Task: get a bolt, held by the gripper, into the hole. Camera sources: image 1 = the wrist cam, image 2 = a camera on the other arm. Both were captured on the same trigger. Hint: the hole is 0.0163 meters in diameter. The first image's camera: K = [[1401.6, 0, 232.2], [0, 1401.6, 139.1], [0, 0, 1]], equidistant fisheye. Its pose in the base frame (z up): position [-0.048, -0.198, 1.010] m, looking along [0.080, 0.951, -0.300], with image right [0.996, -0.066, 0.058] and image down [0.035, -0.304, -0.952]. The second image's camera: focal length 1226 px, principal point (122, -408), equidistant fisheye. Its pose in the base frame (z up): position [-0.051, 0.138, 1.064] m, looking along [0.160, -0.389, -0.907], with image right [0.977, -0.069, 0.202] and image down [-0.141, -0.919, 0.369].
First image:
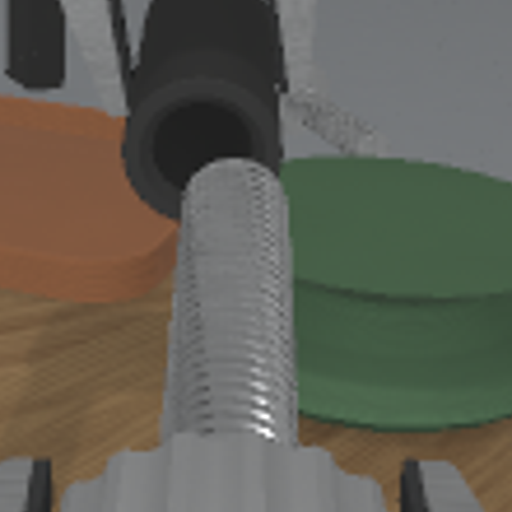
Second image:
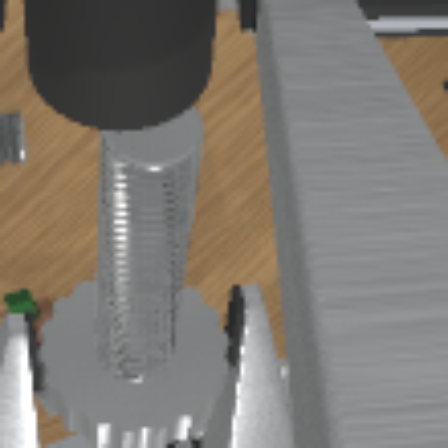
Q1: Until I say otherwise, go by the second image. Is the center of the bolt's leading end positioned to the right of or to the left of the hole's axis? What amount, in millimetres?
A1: Right, 5 mm

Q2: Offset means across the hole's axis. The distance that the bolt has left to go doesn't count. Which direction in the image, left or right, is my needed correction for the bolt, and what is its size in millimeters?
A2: Left, 5 mm

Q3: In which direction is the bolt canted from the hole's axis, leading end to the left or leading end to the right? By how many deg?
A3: Right, 1 degree

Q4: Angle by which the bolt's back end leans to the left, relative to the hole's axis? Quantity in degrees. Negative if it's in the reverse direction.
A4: +1

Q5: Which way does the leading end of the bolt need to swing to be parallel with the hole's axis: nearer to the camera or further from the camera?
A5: Further

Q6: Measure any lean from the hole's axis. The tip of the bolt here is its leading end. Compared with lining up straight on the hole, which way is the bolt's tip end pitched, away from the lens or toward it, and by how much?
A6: Toward the lens, 2°
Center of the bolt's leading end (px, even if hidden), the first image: (234, 203)
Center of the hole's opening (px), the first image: (202, 154)
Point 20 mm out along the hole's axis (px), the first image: (199, 209)
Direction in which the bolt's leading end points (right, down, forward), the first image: [0.01, -0.42, 0.91]
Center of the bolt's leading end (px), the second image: (152, 124)
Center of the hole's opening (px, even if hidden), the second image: (119, 60)
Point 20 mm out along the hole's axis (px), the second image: (118, 143)
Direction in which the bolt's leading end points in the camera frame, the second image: [0.03, -0.87, -0.49]
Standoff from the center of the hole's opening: 17 mm
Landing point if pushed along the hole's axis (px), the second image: (155, 53)
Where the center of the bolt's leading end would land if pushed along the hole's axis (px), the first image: (234, 158)

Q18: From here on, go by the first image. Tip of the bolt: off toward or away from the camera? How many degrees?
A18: Toward, 2°

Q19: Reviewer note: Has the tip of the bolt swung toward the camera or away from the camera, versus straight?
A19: The tip has swung 2° toward the camera.
